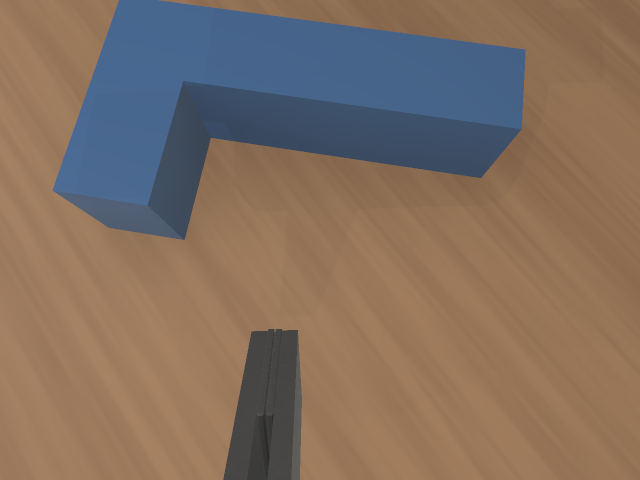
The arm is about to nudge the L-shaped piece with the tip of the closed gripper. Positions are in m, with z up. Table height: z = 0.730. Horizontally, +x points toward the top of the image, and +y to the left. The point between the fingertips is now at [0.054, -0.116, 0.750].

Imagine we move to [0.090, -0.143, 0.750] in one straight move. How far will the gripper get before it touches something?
All the way
